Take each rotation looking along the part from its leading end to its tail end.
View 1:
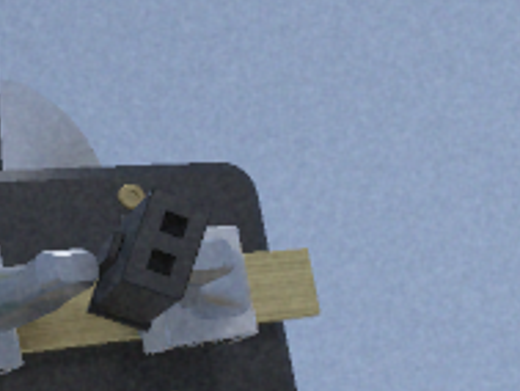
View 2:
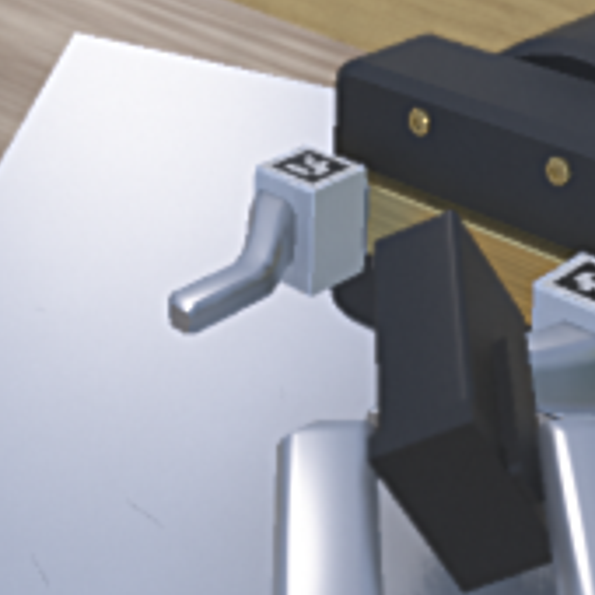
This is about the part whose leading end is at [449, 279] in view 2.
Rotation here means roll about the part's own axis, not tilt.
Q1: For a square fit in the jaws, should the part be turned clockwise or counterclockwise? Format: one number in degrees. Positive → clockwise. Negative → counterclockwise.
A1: -28
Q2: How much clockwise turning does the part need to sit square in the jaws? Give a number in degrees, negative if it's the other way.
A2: -28
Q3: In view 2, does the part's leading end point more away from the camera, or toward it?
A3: Away
